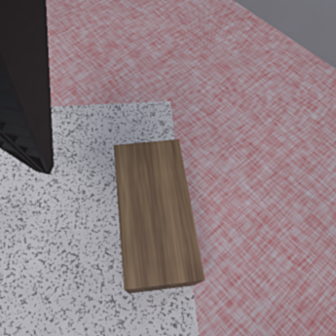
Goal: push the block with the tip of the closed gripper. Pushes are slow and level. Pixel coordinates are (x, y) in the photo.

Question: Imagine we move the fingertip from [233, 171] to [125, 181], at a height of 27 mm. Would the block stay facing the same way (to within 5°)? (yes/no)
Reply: no
